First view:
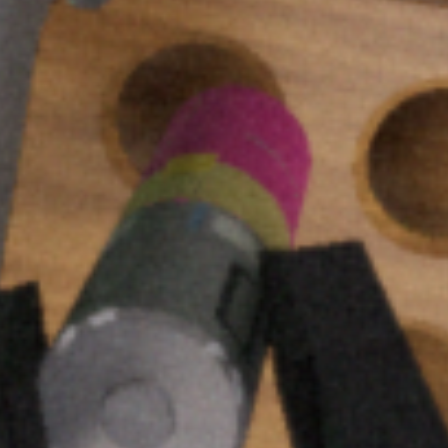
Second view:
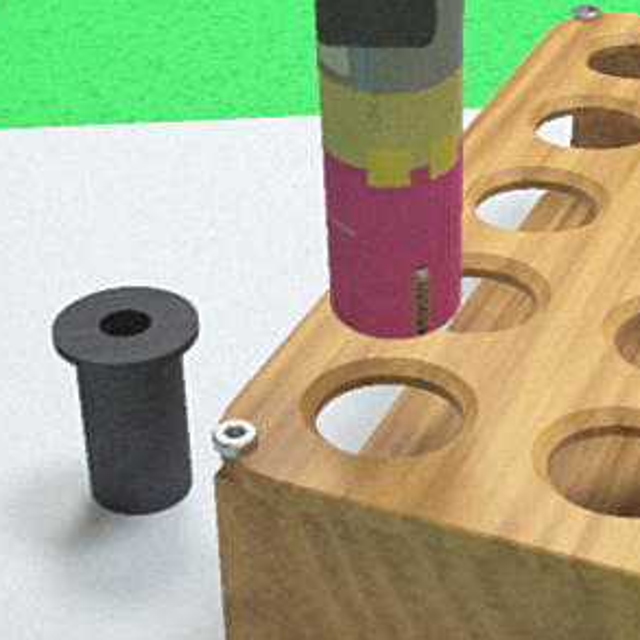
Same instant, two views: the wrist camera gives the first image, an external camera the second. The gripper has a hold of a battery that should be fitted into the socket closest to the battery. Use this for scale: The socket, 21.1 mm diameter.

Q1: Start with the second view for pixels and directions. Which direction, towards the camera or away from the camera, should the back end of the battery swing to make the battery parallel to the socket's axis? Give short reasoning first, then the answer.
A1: Leading end at (395, 299)
30 mm back along its center line: (391, 117)
If it were straight, that would be at (394, 101)
The difference has a component of 14.0 px towards the camera
At about 3.21 px/mm, that's 14.0 / 3.21 = 4.4 mm
Its back end leans asin(4.4 / 30) = 8° that way, so its leading end points away from the camera
Final answer: Away
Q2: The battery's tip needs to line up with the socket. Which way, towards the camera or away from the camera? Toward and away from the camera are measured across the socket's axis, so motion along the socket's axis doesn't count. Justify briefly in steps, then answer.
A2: The second view: leading end at (395, 299), socket at (389, 404)
The first view: leading end at (237, 156), socket at (193, 123)
Let g be the gap along the axis, d the offset away from the second view's camera, and s the offset to the right in the second view
s ≈ 0.9 mm
In the second view it looks 14.7 mm out along the axis: 0.82 g + 0.57 d = 14.7
In the first view it looks 5.4 mm across the axis (right is positive): 0.97 d + 0.23 s = 5.4
Solving: g = 14.2 mm, d = 5.4 mm
Final answer: Towards
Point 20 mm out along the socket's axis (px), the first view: (192, 173)
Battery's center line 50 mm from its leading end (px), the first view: (169, 333)
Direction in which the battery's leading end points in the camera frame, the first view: [0.19, -0.19, 0.96]
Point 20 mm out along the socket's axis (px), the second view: (388, 282)
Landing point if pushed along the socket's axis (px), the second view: (395, 383)
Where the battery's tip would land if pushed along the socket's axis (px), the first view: (234, 122)
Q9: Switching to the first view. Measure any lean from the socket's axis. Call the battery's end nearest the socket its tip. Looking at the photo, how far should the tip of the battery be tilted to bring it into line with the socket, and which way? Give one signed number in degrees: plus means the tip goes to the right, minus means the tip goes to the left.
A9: -8°
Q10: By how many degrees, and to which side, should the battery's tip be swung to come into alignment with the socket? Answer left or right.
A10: 8 degrees, left
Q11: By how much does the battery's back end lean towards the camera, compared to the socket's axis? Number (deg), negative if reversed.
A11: -1
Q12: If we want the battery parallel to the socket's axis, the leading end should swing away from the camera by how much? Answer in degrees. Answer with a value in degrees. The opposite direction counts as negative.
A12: 1
